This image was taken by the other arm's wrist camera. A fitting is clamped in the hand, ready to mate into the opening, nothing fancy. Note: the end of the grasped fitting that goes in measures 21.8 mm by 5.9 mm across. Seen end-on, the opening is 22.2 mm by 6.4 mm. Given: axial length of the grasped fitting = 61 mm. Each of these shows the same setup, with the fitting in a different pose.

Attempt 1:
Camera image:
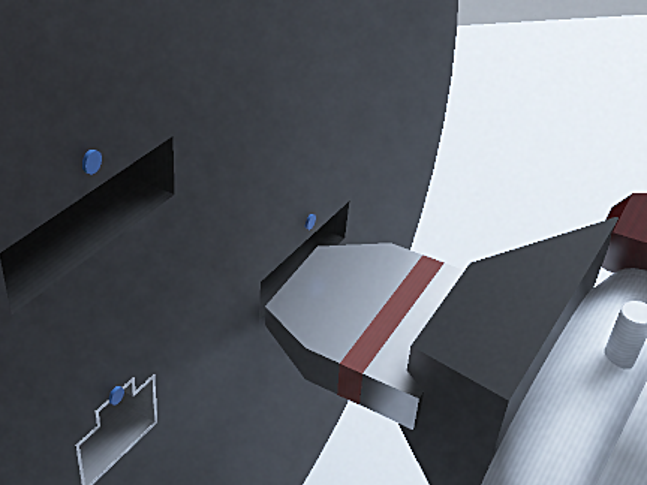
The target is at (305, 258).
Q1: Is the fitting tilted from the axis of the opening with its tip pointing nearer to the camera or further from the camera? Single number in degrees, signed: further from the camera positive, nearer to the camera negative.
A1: -1.1
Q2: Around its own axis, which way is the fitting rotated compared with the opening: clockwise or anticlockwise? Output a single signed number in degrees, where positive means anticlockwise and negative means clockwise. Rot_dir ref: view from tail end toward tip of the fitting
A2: 6.6
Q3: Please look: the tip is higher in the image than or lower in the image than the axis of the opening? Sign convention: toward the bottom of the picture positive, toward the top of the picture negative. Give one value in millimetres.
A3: 4.0
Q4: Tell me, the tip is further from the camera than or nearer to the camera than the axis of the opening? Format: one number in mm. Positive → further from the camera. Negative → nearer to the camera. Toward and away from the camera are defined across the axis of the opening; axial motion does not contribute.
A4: -1.4
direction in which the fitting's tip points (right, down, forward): [-0.80, -0.39, 0.45]

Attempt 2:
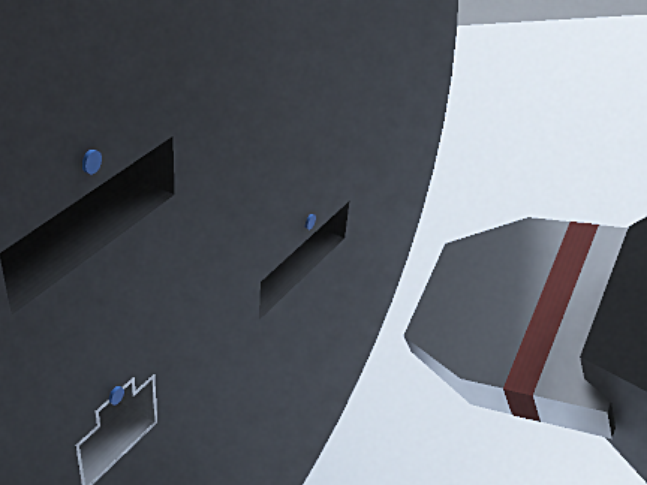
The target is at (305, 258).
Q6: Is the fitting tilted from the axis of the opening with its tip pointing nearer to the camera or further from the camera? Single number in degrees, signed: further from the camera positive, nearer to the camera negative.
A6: 8.0
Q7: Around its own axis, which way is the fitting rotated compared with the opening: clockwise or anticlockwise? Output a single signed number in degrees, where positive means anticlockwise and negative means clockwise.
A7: 23.8
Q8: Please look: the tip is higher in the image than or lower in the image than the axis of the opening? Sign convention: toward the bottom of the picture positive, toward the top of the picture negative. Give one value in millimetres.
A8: -1.2
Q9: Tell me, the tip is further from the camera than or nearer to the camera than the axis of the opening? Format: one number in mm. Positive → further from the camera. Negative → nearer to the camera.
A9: -5.8
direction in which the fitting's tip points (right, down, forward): [-0.77, -0.20, 0.60]

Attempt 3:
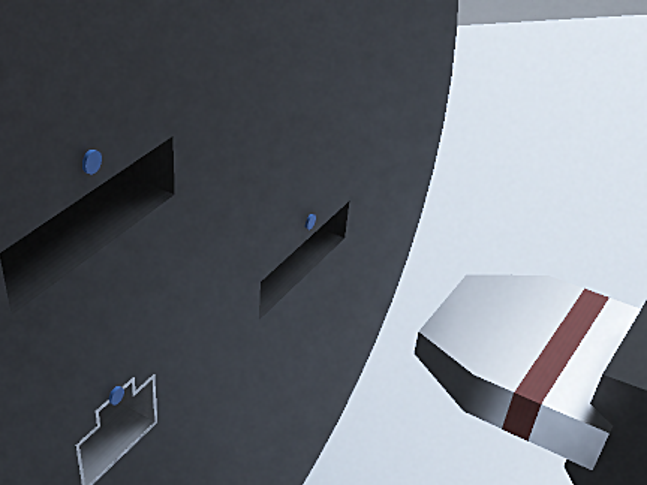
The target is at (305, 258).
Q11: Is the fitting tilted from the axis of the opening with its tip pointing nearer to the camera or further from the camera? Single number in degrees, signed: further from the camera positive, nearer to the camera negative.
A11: 0.0
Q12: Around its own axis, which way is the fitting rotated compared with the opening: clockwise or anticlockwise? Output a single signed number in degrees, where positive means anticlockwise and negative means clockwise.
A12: 0.0
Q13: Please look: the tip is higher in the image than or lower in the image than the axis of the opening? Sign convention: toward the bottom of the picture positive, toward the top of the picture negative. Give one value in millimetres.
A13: 0.0
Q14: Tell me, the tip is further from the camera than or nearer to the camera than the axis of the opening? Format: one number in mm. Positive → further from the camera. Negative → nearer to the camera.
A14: 0.0
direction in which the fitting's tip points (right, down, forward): [-0.79, -0.40, 0.47]

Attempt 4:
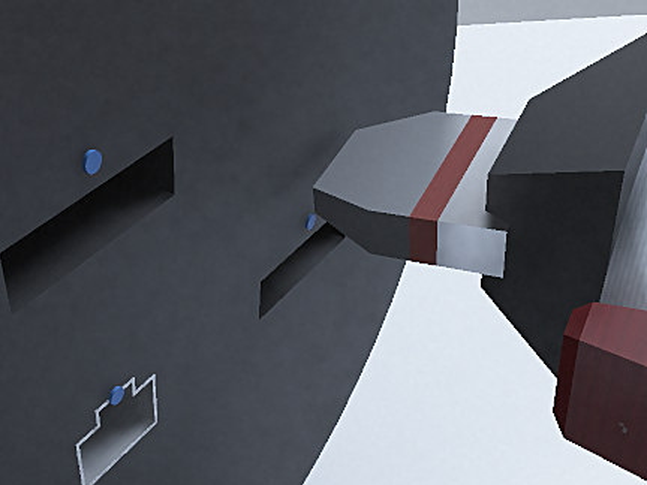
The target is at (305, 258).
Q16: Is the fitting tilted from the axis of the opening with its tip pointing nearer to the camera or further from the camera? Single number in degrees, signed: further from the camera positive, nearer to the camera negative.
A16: -0.7
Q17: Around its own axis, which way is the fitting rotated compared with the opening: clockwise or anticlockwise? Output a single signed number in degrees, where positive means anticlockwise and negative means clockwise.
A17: 4.5
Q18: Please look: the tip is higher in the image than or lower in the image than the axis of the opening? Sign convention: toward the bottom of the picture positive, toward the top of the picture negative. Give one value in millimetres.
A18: -11.7
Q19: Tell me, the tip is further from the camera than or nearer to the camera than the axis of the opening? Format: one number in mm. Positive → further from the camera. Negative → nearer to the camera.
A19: -7.7
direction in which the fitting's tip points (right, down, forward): [-0.85, -0.22, 0.48]

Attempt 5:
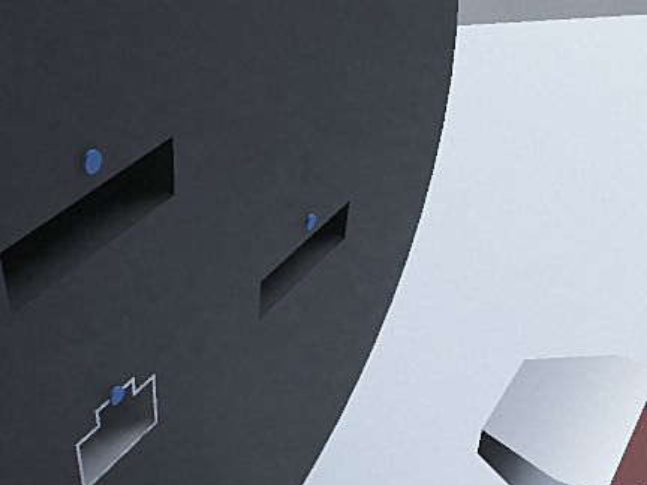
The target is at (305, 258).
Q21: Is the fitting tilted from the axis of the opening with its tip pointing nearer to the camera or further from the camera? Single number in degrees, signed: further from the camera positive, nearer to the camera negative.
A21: 1.1
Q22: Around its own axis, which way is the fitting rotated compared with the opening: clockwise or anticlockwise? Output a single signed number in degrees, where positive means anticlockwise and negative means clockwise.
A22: -1.4
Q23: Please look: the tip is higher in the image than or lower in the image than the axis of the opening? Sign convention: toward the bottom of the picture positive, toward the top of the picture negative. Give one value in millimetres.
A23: 7.0
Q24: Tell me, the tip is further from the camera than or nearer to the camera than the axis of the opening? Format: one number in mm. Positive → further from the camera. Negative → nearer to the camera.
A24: -7.7
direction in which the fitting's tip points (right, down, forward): [-0.81, -0.31, 0.49]

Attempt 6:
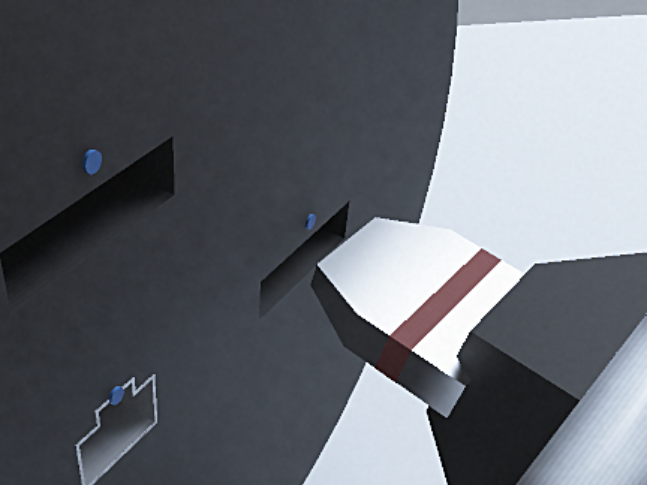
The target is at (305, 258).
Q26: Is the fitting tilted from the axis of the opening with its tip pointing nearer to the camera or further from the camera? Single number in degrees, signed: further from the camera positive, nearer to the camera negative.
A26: -3.6
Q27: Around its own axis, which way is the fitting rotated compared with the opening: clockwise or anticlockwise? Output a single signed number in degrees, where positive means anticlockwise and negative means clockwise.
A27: 0.0
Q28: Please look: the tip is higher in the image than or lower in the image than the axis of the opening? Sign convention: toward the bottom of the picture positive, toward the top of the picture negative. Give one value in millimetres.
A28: -2.8
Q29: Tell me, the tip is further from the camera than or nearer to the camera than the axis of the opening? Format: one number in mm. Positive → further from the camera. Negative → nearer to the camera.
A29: -2.3
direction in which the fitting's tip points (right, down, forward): [-0.74, -0.56, 0.37]

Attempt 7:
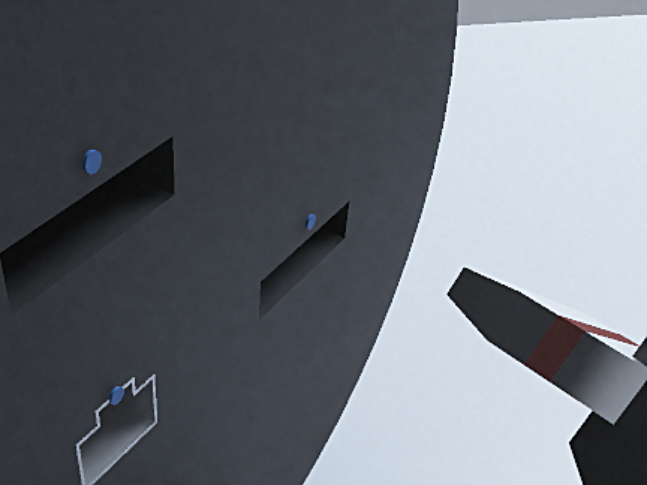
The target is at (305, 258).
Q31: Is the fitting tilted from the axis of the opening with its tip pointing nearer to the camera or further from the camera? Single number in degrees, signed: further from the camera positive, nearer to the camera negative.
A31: 11.3
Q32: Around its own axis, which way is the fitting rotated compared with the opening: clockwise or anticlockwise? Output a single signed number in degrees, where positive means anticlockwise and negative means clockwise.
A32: -35.6
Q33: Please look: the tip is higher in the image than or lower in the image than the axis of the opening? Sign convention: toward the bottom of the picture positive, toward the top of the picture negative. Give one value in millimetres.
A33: -4.5
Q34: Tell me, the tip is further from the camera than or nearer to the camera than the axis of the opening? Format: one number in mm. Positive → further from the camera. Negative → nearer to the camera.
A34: -3.8
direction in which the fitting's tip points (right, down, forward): [-0.60, -0.54, 0.59]

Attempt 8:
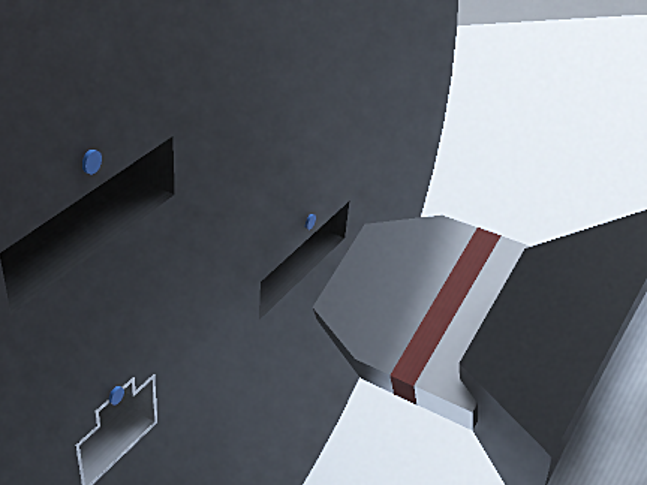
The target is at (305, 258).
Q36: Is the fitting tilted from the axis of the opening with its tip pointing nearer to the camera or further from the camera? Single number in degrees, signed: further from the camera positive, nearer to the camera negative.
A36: 0.0
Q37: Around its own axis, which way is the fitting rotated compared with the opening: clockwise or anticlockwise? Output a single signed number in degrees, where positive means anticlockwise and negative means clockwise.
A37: 25.8
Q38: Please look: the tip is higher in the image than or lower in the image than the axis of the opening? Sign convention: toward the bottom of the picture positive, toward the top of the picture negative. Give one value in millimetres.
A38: -0.1
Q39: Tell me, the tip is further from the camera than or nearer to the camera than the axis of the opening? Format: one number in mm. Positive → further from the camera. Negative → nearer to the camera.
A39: -2.6
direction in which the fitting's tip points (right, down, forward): [-0.79, -0.40, 0.47]
